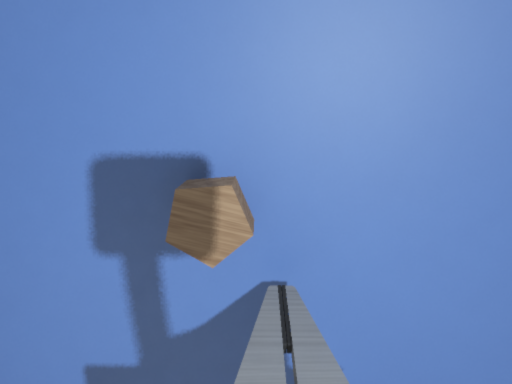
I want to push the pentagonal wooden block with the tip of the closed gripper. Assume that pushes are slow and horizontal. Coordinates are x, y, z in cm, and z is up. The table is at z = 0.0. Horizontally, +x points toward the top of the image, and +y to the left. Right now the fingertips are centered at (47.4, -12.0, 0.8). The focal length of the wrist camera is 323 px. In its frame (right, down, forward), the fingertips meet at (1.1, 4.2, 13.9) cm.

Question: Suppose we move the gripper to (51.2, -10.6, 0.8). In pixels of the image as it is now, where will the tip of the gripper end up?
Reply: (248, 205)

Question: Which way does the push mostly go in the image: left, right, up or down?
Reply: up

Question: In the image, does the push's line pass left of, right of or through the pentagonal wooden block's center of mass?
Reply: Right of it

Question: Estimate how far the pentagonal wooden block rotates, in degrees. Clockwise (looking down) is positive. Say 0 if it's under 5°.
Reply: -31

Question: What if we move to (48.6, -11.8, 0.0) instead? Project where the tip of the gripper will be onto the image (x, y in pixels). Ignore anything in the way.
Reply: (277, 256)
